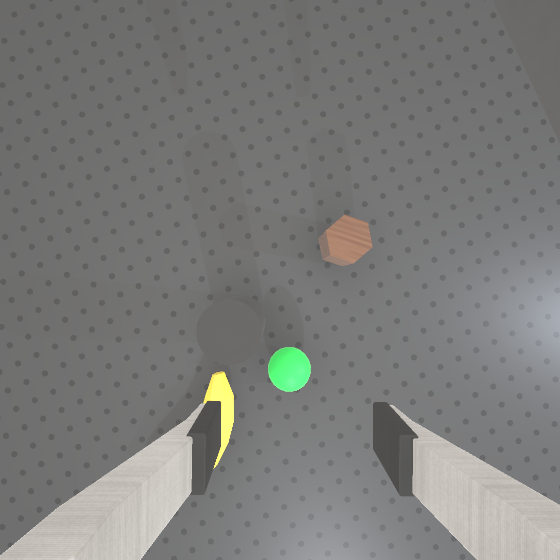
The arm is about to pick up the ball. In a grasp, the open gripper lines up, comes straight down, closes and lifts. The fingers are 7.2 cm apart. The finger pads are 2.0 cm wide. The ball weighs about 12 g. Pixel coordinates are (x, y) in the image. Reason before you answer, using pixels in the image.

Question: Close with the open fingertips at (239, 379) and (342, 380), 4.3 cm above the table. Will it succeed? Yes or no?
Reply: Way in: clear.
Between the pads: nothing. They close 1.0 cm short of it.
Answer: No
